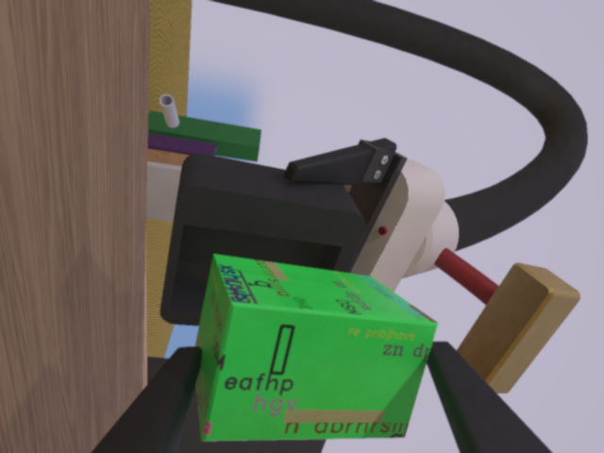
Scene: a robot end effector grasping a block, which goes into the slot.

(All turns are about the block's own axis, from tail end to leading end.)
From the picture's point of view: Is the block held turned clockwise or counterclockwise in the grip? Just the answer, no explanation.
Clockwise
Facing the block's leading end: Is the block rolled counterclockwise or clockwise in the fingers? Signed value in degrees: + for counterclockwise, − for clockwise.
15
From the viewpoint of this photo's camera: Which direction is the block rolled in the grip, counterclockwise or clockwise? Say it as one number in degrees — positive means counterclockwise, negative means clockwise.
-15
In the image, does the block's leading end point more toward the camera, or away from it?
Away
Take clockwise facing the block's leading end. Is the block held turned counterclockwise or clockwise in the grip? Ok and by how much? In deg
Counterclockwise, 15°
